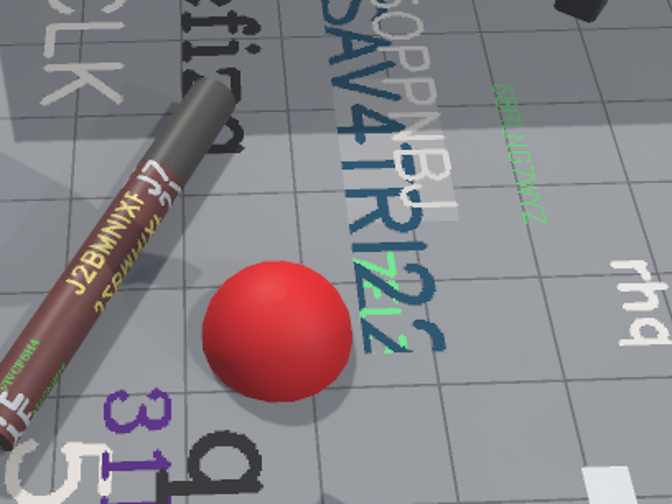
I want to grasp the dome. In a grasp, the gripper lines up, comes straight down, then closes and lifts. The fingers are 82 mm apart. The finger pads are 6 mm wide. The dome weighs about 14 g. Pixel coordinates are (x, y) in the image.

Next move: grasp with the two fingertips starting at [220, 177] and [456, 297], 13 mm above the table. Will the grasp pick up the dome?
No.
